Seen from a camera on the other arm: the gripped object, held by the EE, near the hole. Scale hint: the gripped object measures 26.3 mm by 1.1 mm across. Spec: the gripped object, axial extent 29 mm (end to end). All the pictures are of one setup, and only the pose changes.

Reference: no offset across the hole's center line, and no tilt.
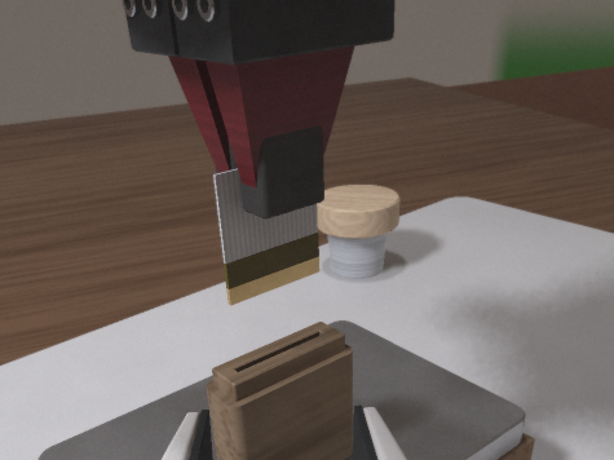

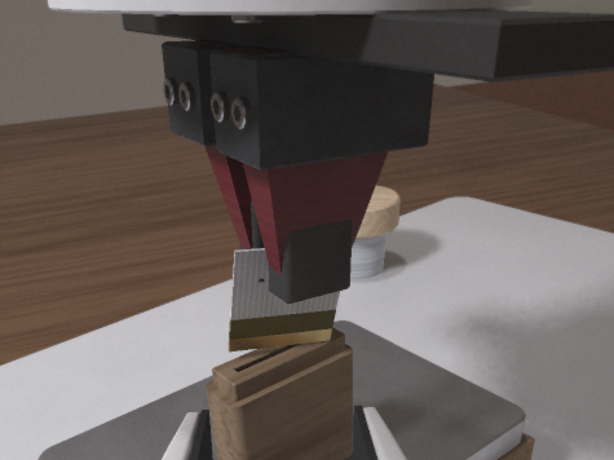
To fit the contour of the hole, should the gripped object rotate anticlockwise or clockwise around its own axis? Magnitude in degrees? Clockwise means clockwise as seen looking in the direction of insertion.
anticlockwise, 21°
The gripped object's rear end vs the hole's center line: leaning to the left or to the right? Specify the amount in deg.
right, 9°
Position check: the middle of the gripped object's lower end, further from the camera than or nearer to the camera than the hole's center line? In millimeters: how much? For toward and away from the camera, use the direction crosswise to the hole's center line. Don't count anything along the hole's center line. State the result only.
0.0 mm

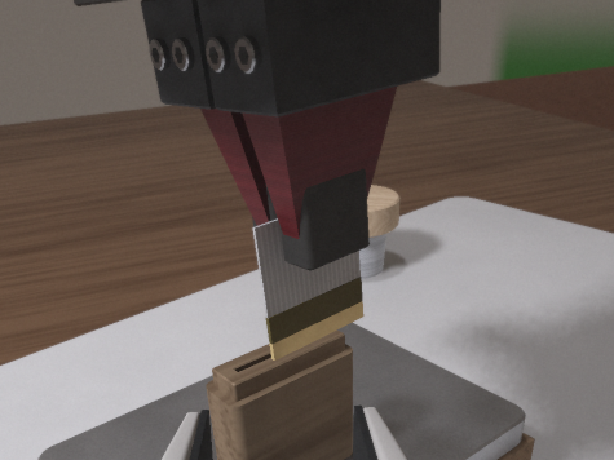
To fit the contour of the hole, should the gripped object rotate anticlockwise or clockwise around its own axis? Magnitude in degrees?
clockwise, 1°
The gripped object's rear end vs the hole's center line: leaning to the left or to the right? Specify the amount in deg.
left, 3°
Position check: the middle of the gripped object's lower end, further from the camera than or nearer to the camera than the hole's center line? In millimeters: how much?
nearer, 14.2 mm

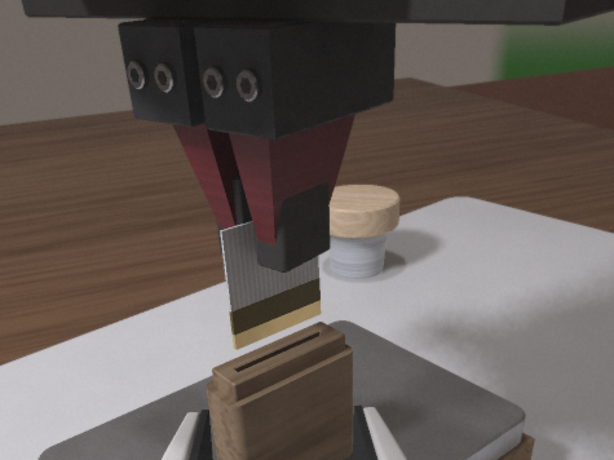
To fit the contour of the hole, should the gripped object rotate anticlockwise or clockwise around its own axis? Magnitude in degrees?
0°
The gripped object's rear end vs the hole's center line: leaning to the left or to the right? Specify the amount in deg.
0°
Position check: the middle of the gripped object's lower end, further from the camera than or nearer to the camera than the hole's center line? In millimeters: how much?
0.0 mm
